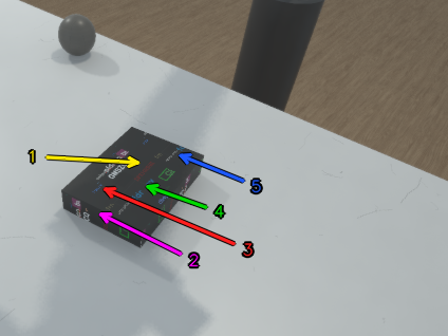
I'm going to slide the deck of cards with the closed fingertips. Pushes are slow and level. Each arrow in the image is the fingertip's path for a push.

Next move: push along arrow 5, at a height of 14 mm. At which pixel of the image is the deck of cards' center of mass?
(135, 181)

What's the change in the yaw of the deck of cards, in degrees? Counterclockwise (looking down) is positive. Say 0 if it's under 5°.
18
